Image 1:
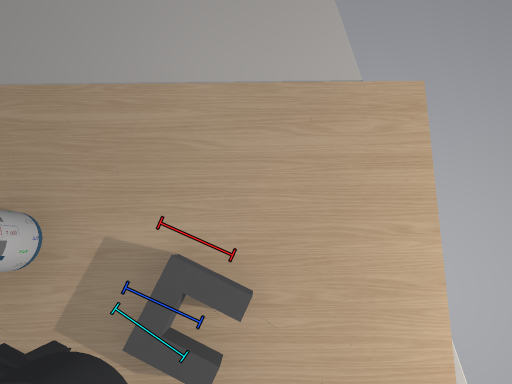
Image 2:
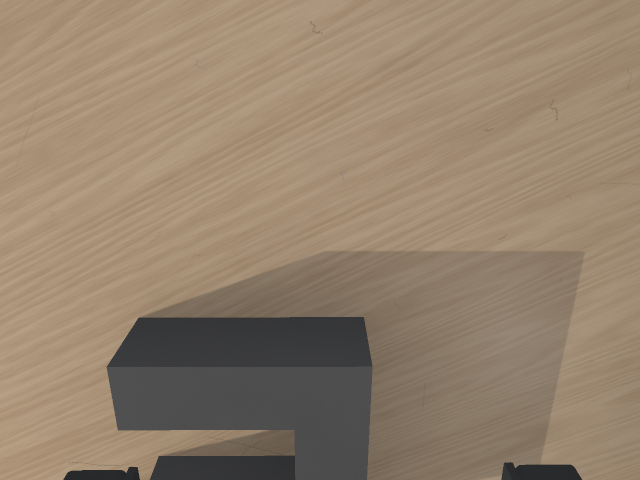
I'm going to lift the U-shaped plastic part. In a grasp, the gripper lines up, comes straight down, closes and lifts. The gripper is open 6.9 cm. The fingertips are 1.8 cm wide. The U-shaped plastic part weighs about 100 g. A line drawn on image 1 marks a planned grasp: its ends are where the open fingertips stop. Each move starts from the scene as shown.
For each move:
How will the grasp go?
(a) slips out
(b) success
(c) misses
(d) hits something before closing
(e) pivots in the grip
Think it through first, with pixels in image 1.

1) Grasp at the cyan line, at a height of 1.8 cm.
Open fingertips: [115, 308] and [184, 356]
Way in: a finger hits the U-shaped plastic part at [189, 351].
Answer: d

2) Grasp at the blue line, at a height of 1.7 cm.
Open fingertips: [125, 287] and [200, 322]
Way in: clear.
The fingers overlap it by 1.0 cm from their tips.
Width at the pads: 2.2 cm
Once gripped, the pads press on it head-on.
Weight: about 100 g
Center of mass: [186, 315], 2.1 cm horizontally from the middle of where it's gripped
The pads can hold that.
Answer: b
